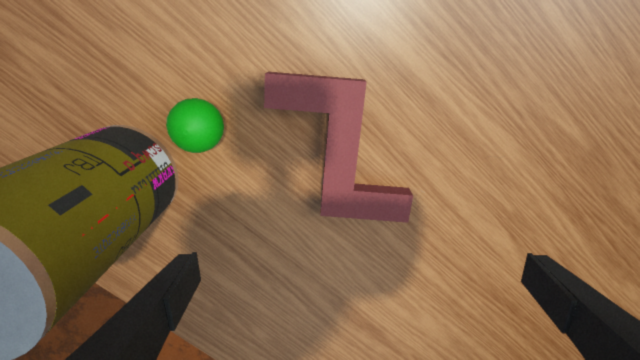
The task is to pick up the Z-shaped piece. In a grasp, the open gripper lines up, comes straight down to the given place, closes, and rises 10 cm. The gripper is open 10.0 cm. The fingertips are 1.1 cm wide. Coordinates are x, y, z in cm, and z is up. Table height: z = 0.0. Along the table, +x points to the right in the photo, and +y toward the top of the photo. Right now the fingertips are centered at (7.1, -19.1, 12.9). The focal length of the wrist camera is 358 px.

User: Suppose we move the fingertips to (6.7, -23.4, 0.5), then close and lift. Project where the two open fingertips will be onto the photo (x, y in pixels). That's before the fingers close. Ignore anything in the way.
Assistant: (262, 211) and (410, 211)

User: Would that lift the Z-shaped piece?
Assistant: No.

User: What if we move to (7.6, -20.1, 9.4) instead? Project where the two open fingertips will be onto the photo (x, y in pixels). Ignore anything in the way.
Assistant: (243, 236) and (488, 236)

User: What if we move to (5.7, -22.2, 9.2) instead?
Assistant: (205, 276) and (435, 277)
